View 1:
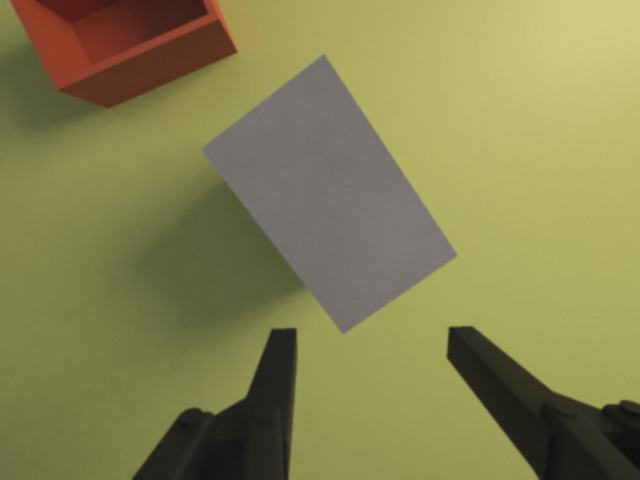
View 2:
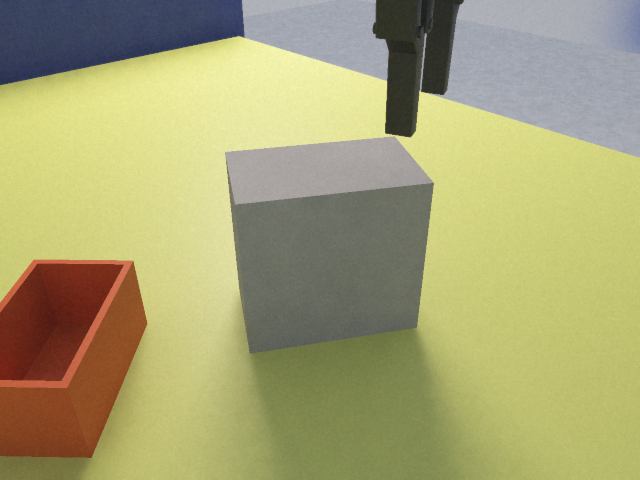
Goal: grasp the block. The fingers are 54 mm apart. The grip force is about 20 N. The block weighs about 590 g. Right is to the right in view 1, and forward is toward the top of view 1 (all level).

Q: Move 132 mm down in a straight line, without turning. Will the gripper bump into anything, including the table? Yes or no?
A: Yes
